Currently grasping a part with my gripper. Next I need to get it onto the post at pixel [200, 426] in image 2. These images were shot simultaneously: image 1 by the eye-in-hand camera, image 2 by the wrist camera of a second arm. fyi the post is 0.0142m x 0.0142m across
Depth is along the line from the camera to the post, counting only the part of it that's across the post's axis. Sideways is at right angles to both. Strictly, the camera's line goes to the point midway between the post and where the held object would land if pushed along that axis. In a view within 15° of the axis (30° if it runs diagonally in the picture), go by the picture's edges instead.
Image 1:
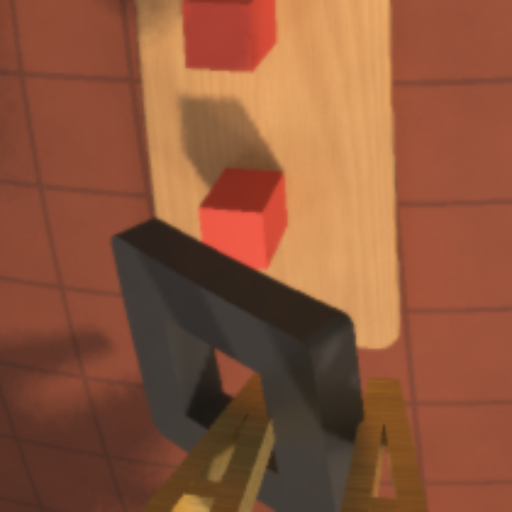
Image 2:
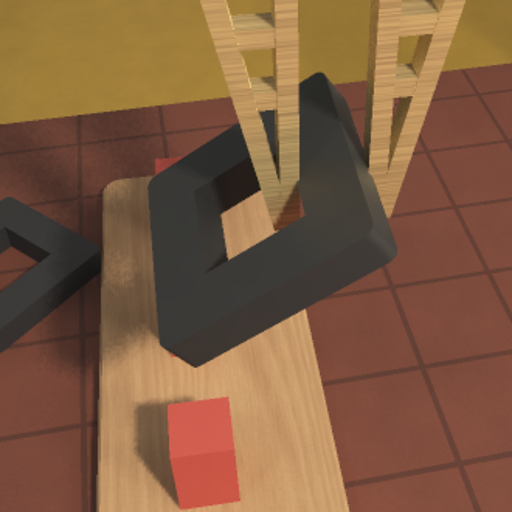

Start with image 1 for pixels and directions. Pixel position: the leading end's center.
(259, 371)

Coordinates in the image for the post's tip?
(232, 239)

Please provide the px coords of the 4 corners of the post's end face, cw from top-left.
(197, 207), (262, 213), (267, 269), (204, 263)

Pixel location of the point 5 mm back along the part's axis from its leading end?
(236, 385)

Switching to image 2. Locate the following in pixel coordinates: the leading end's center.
(272, 226)

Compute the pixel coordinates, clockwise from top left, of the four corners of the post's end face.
(167, 404), (228, 396), (234, 449), (169, 458)

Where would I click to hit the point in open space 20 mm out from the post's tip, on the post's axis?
(191, 371)

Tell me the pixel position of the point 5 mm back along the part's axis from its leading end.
(257, 212)

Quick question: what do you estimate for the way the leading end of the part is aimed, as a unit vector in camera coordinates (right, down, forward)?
[0.53, 0.51, 0.67]

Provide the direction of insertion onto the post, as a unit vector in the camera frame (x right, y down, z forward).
[0.01, 0.73, 0.68]

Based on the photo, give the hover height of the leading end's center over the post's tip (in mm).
54

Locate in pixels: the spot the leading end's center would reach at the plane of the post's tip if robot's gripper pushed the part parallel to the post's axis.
(279, 395)

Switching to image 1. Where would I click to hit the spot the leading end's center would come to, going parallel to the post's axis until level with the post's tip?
(317, 223)

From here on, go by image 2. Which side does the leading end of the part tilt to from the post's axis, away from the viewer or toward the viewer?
away

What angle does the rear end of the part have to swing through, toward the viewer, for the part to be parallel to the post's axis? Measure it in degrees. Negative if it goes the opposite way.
-5.1

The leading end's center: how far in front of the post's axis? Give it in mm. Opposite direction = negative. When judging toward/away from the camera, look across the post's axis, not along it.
-6

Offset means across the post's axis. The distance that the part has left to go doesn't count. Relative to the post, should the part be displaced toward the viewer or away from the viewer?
Toward the viewer

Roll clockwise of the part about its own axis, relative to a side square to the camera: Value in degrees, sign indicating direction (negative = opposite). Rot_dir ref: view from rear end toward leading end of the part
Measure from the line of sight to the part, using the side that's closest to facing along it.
25.1

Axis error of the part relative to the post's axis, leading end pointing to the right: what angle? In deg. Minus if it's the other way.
32.8

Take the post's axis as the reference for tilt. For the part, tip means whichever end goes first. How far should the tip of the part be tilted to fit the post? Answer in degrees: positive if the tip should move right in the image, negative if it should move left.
-32.8°

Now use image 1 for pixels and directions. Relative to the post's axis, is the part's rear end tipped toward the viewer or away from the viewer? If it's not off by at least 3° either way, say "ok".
away
